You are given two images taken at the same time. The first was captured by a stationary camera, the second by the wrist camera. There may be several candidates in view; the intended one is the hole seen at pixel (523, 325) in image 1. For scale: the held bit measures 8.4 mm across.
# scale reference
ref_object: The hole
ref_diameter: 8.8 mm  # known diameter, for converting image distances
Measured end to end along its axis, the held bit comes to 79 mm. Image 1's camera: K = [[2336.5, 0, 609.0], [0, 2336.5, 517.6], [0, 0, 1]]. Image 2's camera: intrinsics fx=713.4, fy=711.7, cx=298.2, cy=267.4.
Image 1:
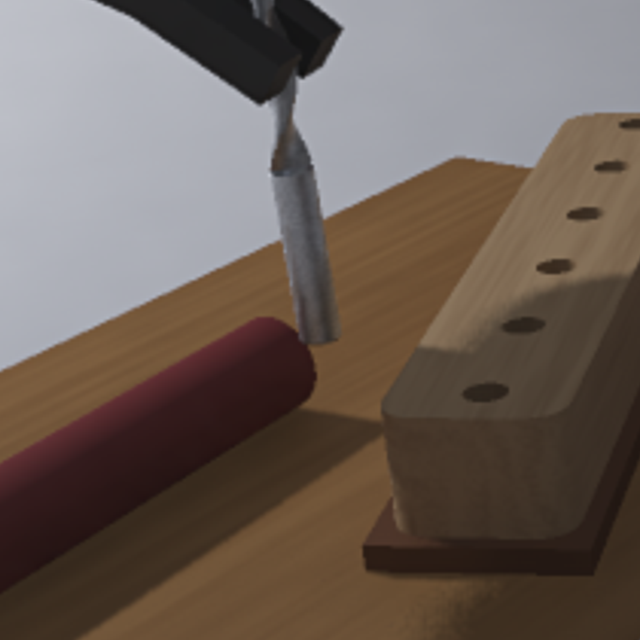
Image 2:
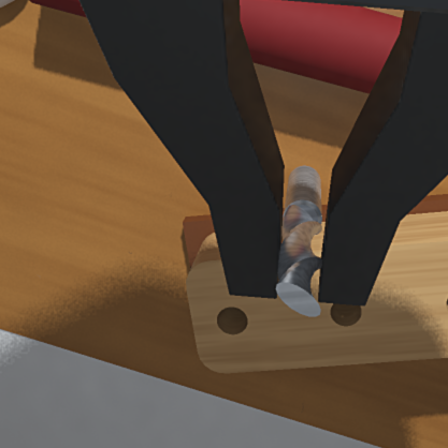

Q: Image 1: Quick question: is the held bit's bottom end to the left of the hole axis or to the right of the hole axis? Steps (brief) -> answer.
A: Leading end at (321, 339), hole at (523, 325)
Gap along the axis ≈ 0.3 mm
Pushed straight in, it lands at (321, 341)
Its miss has a component of 202.0 px to the left
Scale that way ≈ 5.12 px/mm
Offset = 202.0 / 5.12 = 39.5 mm
Answer: Left
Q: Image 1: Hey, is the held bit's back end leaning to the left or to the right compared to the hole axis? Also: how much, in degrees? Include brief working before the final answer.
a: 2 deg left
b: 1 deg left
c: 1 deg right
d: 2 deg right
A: Leading end at (321, 339)
50 mm back along its center line: (278, 90)
If it were straight, that would be at (286, 91)
The difference has a component of 8.3 px to the left
At about 5.39 px/mm, that's 8.3 / 5.39 = 1.5 mm
Its back end leans asin(1.5 / 50) = 2° that way, so its leading end points to the right
Answer: a
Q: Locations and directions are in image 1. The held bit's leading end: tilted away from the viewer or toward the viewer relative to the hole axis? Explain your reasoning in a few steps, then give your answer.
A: If it were straight, the held bit would be seen about 69° from end-on
It's seen about 70° from end-on
Its back end leans 70 - 69 = 1° away from the viewer, so its leading end points toward the viewer
Answer: Toward
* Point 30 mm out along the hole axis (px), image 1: (508, 179)
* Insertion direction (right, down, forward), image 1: [0.08, 0.89, 0.45]
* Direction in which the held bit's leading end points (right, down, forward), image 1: [0.11, 0.90, 0.42]
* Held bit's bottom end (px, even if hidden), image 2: (304, 180)
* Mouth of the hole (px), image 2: (346, 312)
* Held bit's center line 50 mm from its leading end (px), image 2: (301, 241)
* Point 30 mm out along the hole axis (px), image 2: (349, 367)
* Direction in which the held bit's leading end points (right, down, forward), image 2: [0.02, -0.35, 0.94]
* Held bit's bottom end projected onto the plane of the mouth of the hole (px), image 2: (304, 180)
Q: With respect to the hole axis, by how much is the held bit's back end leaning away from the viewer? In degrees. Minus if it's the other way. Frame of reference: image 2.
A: -2
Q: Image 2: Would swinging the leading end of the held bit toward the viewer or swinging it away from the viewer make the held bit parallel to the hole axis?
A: Toward
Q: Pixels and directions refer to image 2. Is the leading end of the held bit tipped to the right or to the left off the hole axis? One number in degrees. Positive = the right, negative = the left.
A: -1
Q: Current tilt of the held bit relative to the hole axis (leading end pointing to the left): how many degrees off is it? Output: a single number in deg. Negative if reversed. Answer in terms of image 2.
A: 1
